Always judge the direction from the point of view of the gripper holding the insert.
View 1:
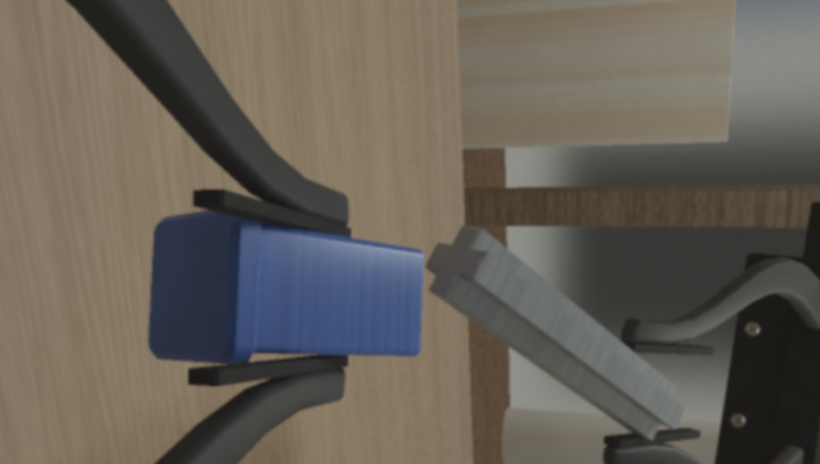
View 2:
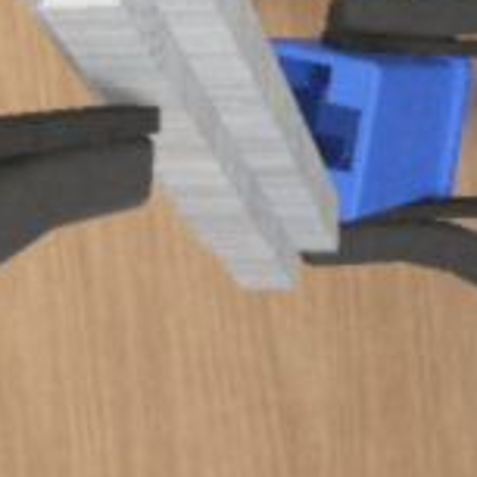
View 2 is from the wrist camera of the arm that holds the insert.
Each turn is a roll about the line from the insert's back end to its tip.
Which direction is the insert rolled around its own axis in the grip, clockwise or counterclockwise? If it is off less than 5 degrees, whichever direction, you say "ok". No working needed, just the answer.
ok

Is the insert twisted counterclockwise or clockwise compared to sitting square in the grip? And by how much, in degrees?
counterclockwise, 3 degrees
